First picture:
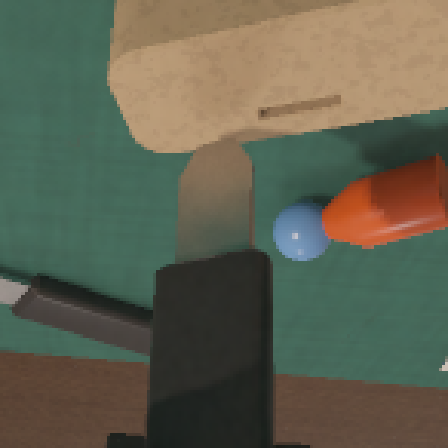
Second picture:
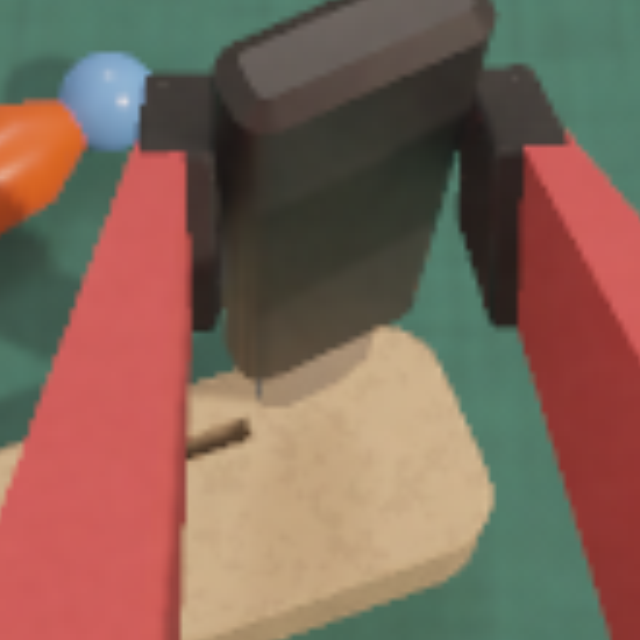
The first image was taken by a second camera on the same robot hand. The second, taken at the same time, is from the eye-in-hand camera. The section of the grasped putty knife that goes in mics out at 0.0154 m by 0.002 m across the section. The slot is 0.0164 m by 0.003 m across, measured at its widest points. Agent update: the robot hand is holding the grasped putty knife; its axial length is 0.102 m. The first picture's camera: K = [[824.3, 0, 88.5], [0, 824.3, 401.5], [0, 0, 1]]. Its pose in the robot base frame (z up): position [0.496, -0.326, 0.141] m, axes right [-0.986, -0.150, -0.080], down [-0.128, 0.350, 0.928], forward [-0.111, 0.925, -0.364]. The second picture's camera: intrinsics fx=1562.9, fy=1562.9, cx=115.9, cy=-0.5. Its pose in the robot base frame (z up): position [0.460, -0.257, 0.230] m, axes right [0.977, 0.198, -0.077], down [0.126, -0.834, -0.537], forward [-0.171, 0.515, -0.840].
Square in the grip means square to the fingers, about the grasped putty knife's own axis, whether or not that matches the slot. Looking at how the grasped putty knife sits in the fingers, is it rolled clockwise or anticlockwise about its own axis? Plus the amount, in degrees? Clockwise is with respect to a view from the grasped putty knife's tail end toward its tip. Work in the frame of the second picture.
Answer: Anticlockwise, 25.1°

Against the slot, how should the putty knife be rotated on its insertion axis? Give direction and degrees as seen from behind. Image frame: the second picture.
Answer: Clockwise 6.3°

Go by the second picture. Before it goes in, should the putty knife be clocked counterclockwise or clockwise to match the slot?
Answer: clockwise

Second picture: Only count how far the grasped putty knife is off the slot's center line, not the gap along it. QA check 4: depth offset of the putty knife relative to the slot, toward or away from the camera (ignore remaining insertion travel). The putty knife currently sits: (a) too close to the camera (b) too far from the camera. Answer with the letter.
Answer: b

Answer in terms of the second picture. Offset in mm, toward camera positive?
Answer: -6.0 mm

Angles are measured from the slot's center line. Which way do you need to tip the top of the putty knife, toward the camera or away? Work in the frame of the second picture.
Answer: away

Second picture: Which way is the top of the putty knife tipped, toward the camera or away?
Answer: toward

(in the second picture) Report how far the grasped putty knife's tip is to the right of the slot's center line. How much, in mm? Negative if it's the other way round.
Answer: 16.1

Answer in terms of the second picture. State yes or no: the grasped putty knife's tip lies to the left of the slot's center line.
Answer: No
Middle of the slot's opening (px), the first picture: [299, 108]
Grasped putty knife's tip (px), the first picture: [217, 142]
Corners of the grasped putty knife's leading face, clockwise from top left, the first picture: [198, 145], [234, 136], [235, 139], [200, 149]
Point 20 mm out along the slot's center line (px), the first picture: [300, 189]
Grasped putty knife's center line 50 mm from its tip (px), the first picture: [210, 351]
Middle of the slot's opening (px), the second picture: [190, 446]
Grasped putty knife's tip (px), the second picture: [309, 392]
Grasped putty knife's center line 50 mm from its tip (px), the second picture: [326, 263]
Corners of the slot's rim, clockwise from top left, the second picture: [129, 455], [244, 416], [251, 437], [136, 476]
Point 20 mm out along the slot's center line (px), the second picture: [184, 398]
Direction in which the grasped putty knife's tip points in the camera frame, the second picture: [0.07, 0.49, 0.87]
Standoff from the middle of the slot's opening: 4.8 mm
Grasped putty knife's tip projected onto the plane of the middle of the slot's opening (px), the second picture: [308, 403]
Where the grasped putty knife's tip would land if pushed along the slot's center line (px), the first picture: [217, 124]

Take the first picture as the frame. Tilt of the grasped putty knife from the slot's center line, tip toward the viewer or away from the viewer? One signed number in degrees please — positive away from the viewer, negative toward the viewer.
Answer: 3.1

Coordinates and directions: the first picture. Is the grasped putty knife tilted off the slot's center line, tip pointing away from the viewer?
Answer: Yes
